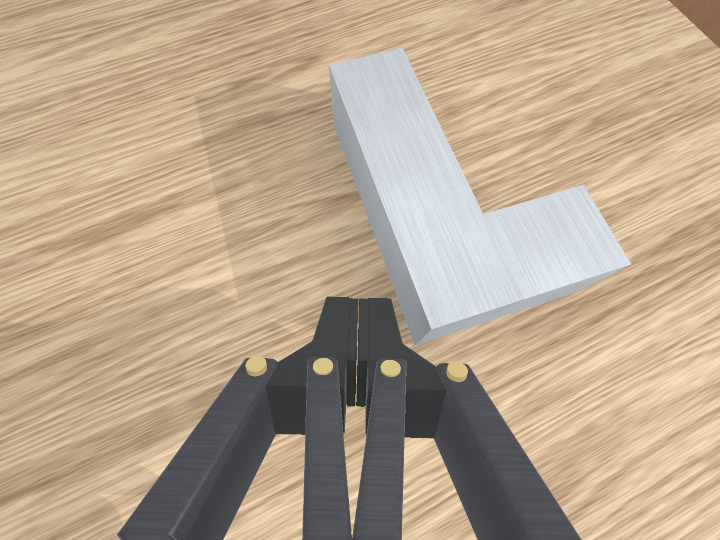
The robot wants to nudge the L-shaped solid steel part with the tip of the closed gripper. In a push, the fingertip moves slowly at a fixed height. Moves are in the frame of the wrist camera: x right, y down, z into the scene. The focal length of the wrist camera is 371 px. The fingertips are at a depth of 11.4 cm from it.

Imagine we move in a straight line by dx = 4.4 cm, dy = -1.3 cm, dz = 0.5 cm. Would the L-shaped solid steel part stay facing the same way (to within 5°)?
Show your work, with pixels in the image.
The push goes from (358, 321) to (493, 277).
In the image, it goes mostly right.
The center of mass is at (439, 208). Projected to the push's height, it's at (444, 197).
The push's line passes below the center of mass.
Pushing right, below the center of mass, turns it counterclockwise.
Answer: No.

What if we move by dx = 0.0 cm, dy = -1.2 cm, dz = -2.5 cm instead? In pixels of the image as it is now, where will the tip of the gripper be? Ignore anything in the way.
(357, 286)

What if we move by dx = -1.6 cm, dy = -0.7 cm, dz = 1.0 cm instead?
(309, 296)

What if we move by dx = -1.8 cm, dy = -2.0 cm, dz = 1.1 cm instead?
(304, 258)

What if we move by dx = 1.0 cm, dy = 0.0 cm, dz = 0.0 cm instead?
(390, 321)

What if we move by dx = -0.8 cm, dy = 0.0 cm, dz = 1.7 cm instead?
(335, 315)
